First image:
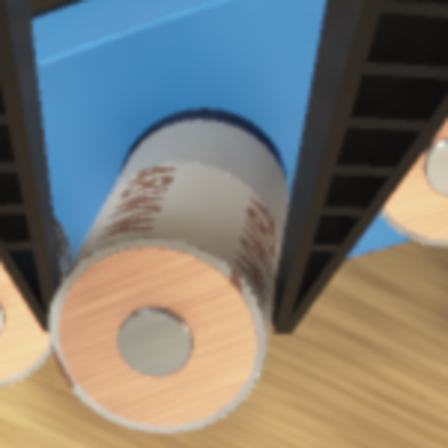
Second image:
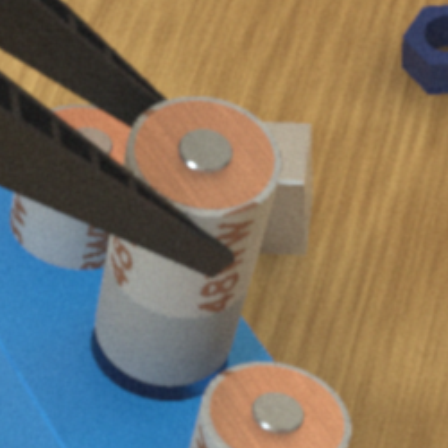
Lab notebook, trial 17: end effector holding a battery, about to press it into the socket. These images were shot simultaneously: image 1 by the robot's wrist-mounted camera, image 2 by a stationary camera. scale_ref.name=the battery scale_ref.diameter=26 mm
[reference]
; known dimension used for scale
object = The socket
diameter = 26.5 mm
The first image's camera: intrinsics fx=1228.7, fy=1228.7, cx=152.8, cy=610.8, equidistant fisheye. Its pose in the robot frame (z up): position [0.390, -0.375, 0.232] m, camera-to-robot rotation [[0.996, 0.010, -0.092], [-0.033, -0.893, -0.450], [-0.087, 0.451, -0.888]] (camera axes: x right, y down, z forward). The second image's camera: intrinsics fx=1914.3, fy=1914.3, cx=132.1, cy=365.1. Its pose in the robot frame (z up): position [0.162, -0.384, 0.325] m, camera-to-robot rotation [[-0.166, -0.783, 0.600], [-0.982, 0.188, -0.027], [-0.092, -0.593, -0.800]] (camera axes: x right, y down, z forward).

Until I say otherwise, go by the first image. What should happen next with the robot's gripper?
Tilt the battery's back end 8.4 deg right and 3.7 deg to the far side, pivoting on its tip. Then push it straight in.
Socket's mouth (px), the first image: [203, 186]
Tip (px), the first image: [203, 199]
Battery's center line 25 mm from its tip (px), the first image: [183, 260]
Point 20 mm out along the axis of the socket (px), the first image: [209, 237]
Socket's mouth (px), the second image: [159, 349]
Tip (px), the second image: [164, 329]
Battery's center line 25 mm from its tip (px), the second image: [183, 246]
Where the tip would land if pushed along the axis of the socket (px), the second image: [159, 350]
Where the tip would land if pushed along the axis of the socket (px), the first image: [202, 186]
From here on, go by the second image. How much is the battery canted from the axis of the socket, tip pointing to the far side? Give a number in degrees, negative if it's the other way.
9.2
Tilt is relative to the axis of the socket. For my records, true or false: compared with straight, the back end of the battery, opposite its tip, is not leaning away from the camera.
True
